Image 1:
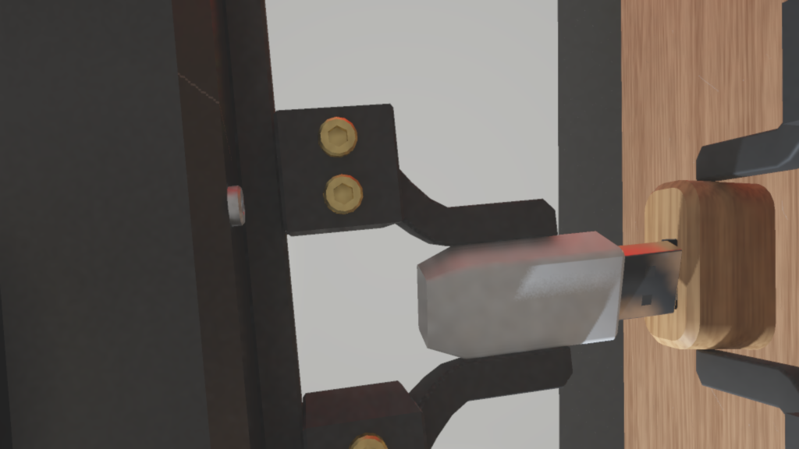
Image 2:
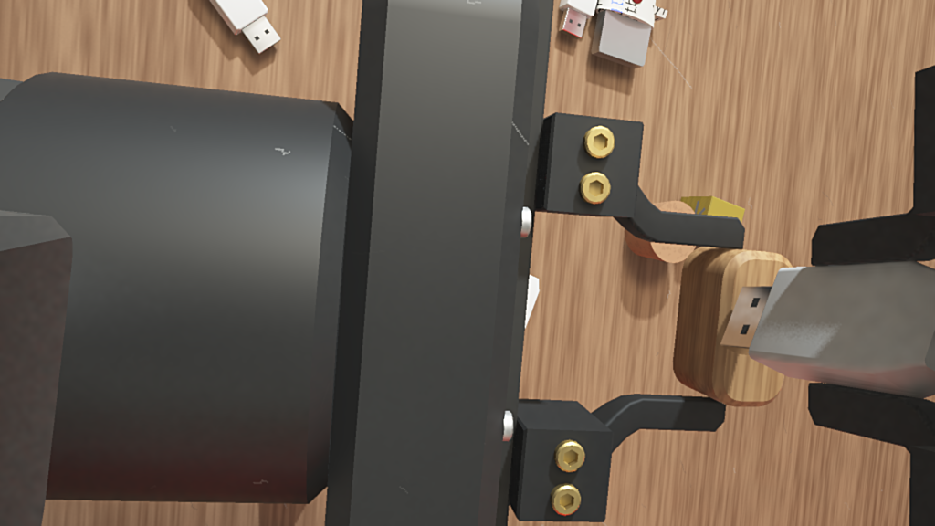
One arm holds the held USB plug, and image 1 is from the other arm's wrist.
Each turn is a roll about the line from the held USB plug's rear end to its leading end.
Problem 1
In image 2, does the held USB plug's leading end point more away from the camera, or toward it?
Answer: away

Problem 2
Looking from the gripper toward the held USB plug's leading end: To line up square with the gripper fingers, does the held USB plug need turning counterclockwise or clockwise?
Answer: counterclockwise
